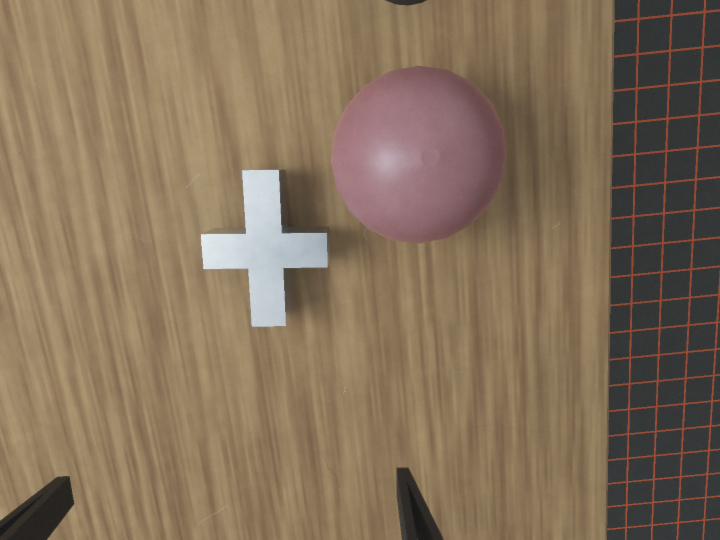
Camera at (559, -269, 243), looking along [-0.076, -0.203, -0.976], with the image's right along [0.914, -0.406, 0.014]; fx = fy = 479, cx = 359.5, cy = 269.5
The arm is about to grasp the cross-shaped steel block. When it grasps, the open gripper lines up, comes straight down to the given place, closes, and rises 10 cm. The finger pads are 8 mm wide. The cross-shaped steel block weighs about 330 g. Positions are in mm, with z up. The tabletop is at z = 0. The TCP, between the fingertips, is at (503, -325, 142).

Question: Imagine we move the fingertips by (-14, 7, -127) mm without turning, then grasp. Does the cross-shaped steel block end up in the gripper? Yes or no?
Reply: Yes

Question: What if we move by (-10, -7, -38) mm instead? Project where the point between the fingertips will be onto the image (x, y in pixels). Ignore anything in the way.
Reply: (244, 437)

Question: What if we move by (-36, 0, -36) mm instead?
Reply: (161, 452)

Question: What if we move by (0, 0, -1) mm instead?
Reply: (236, 482)

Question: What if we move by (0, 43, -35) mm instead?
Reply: (195, 288)

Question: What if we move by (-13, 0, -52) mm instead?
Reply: (238, 400)

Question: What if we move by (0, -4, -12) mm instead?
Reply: (252, 469)
